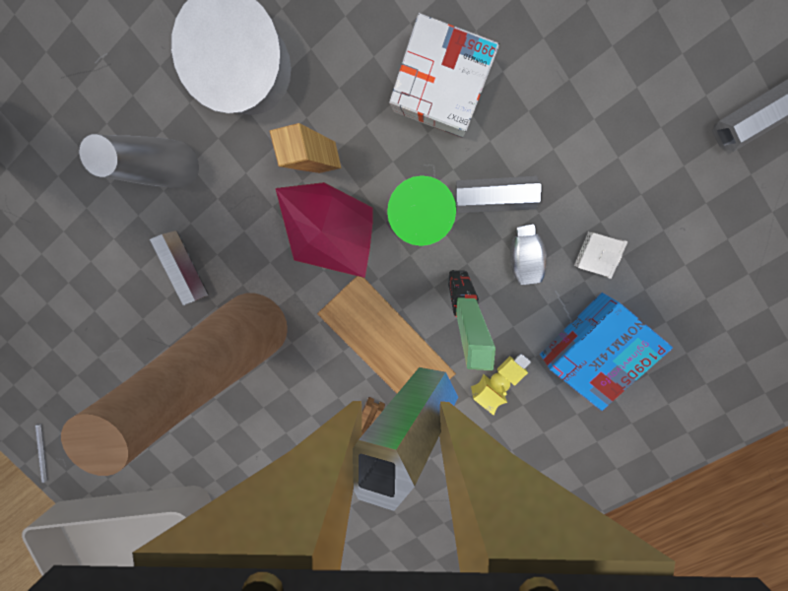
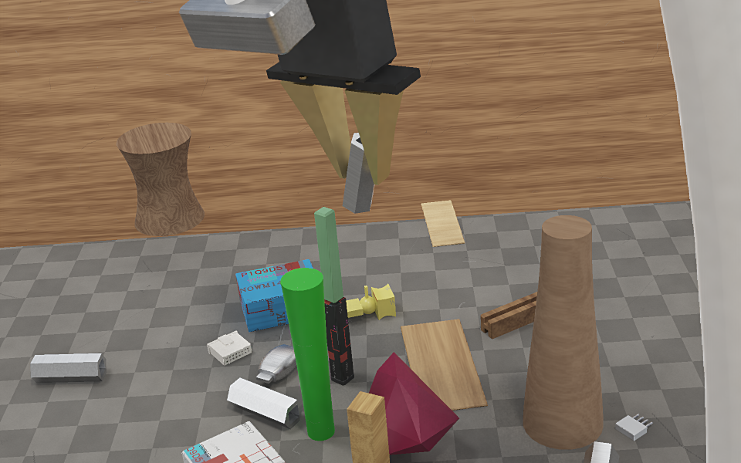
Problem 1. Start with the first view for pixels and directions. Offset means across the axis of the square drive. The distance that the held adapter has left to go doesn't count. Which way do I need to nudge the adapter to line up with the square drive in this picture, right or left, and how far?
Right, 19.1 mm
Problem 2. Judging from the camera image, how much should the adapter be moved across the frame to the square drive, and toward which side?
19.1 mm toward the right
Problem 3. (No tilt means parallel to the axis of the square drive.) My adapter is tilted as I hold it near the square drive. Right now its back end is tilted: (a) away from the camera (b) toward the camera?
b
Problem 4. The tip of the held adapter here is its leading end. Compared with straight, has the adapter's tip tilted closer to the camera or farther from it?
Farther from the camera.
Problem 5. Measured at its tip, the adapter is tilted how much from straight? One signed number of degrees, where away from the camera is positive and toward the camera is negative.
+5°
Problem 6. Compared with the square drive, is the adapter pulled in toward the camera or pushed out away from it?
Pushed out
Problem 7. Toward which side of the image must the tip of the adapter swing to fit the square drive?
Left
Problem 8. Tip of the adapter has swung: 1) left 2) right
2
